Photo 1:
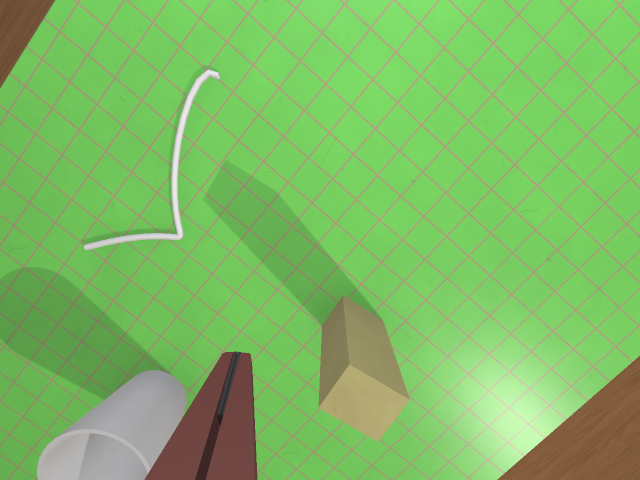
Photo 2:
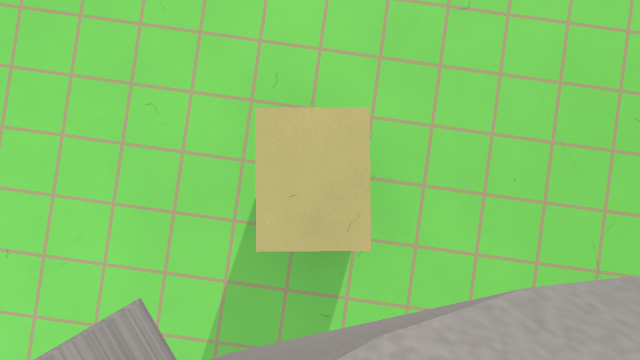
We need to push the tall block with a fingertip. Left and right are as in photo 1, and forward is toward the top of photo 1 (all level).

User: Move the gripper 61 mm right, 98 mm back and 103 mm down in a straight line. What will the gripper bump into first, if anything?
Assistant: The tall block
